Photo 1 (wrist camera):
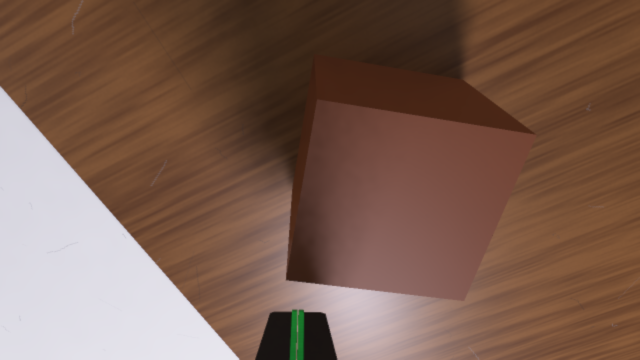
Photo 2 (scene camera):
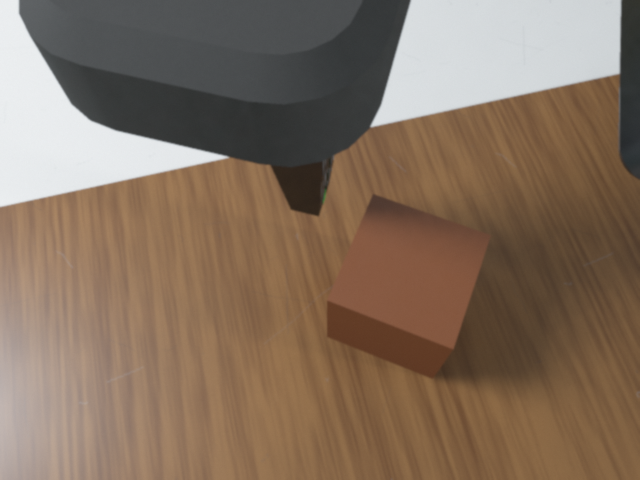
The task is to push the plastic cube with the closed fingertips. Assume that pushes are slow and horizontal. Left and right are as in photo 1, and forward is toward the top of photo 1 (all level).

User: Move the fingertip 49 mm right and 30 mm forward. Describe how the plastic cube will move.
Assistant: It slides, and turns counterclockwise by about 30° (seen from above).

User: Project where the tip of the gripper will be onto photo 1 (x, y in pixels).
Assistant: (483, 234)

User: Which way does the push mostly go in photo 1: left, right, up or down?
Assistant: right

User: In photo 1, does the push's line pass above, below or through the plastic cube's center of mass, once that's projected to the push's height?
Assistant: Below it

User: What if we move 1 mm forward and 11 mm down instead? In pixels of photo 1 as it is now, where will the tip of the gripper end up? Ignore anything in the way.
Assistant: (298, 293)

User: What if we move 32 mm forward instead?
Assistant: (294, 230)

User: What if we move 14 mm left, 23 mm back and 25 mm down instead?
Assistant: (263, 318)
